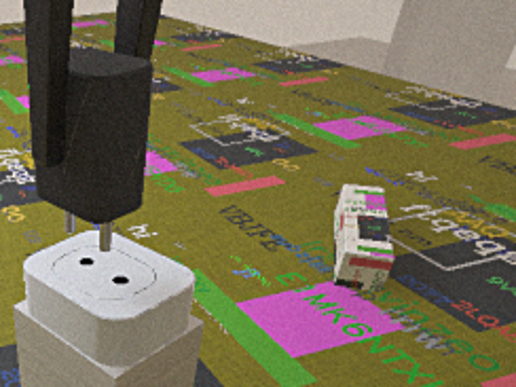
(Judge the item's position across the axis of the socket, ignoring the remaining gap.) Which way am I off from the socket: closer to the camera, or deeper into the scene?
Closer to the camera.

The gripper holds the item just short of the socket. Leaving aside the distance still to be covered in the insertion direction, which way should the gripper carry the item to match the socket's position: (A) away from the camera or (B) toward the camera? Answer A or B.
A

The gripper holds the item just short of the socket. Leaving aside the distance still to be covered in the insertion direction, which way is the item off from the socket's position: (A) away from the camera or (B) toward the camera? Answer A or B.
B

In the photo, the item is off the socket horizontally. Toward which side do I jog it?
The right side
